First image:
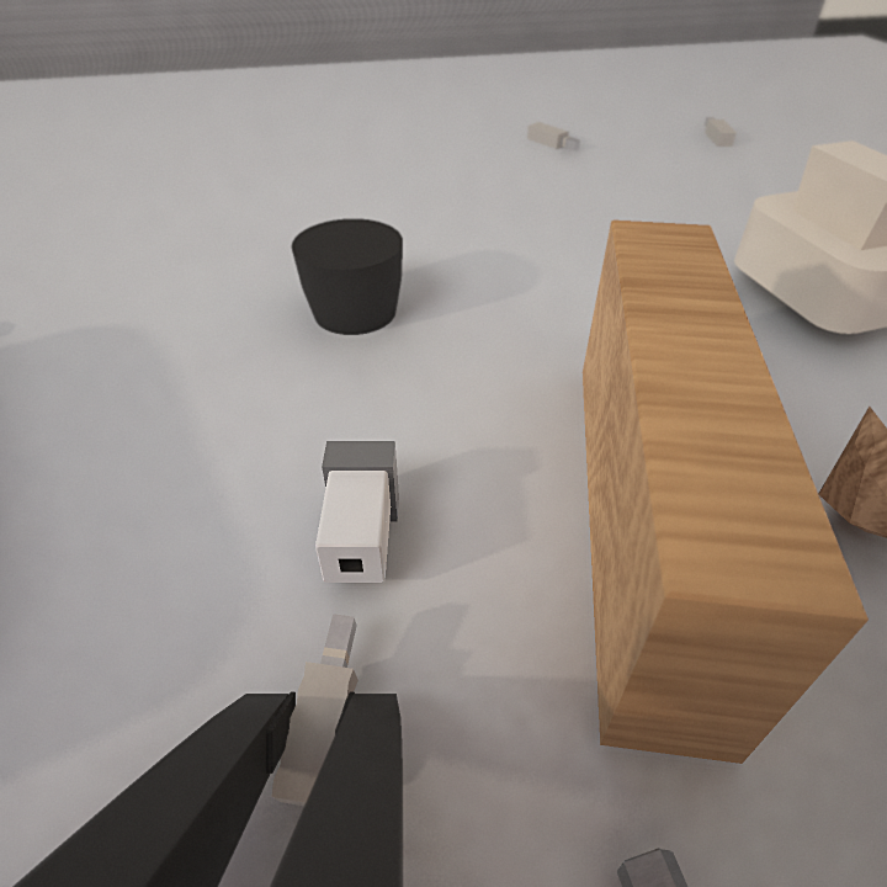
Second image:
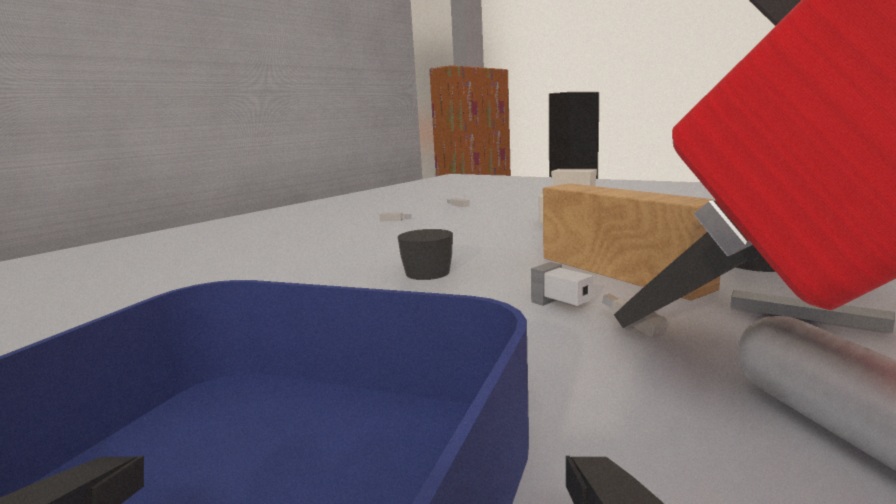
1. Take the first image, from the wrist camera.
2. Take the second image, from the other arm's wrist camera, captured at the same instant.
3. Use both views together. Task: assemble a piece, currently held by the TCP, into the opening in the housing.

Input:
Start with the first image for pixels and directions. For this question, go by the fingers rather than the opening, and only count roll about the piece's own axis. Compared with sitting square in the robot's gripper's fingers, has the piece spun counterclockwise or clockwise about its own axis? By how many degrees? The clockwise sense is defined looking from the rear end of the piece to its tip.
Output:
Counterclockwise, 0.8°
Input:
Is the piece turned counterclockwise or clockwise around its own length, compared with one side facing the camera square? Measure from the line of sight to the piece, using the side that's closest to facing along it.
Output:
Counterclockwise
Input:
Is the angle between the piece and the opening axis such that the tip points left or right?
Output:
Right
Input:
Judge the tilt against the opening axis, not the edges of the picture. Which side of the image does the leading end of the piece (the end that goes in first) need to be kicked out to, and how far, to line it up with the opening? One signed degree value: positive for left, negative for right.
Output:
6.4°
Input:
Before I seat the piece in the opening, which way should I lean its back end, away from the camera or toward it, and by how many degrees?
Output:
Toward the camera, by 11.6 degrees.
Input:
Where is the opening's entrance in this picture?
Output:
(351, 565)
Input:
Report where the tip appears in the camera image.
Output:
(345, 619)
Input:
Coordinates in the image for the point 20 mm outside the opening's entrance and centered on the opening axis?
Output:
(338, 661)
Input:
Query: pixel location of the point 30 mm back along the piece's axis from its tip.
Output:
(300, 802)
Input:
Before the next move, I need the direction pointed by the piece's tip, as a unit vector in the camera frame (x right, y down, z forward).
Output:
[0.14, -0.80, 0.58]
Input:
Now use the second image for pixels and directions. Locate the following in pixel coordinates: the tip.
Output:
(605, 297)
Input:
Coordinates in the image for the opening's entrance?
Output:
(585, 290)
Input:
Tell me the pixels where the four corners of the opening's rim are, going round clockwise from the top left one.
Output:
(582, 287), (588, 284), (588, 293), (582, 296)
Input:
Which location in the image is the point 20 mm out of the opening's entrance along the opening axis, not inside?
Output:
(622, 300)
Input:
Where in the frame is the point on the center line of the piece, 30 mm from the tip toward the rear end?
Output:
(659, 328)
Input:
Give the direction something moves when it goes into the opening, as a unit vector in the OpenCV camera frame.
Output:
[-0.65, -0.16, 0.74]
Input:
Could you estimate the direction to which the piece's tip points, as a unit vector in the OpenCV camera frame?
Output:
[-0.53, -0.35, 0.77]
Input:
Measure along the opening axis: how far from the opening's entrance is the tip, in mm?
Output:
11.2 mm
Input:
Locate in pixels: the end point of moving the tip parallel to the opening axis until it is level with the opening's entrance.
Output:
(585, 292)
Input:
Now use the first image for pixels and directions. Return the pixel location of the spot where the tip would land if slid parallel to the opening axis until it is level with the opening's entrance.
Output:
(351, 568)
